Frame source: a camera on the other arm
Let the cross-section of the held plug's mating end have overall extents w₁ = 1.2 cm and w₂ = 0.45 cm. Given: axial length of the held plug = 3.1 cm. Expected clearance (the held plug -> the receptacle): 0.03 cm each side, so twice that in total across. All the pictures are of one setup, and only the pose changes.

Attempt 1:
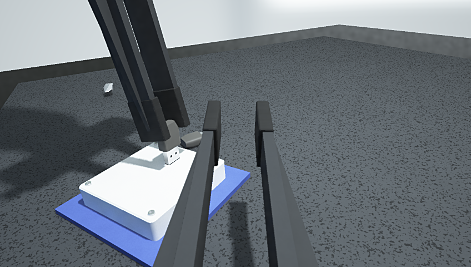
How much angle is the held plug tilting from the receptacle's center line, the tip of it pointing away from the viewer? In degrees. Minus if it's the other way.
-0.2

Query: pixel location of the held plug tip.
(172, 160)

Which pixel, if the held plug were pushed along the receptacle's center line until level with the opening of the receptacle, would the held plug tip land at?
(172, 160)

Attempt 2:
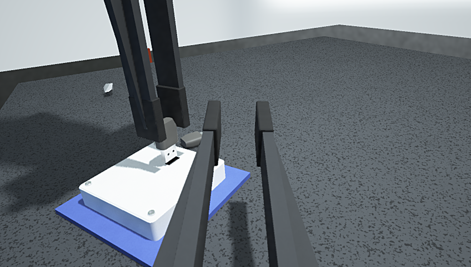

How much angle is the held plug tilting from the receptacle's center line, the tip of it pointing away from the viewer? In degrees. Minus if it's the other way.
2.4

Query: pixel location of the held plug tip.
(169, 158)

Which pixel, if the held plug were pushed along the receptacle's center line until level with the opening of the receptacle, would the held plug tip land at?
(170, 162)

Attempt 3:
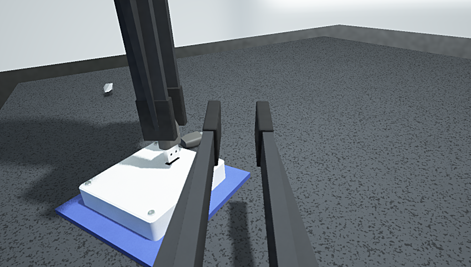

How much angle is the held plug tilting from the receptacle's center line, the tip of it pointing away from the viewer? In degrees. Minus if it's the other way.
-0.1

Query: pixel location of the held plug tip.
(172, 158)

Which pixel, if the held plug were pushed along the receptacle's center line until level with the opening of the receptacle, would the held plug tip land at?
(172, 160)

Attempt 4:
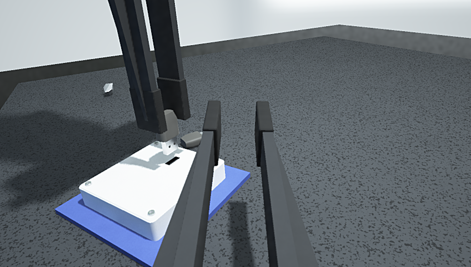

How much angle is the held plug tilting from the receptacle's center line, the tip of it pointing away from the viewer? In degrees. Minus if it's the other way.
0.0

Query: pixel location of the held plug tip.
(171, 151)

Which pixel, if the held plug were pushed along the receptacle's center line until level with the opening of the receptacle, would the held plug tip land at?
(172, 160)

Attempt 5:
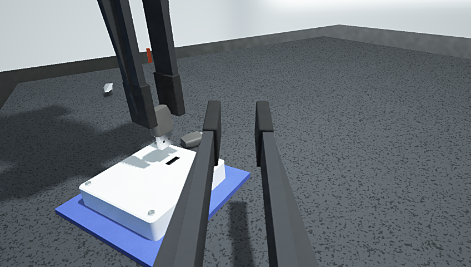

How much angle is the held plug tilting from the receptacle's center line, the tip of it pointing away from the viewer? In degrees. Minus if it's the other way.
0.6

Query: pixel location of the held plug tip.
(165, 146)

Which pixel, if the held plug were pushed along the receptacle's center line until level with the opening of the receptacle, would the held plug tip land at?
(168, 159)

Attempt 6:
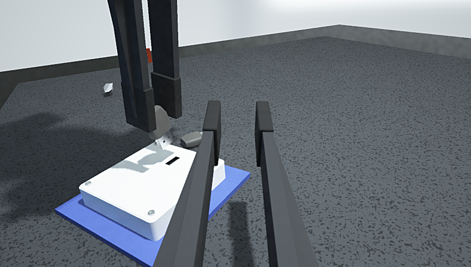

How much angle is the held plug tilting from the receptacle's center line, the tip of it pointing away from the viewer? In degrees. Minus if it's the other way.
9.8

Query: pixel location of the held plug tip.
(166, 144)

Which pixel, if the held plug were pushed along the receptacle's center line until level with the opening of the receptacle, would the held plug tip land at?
(169, 159)
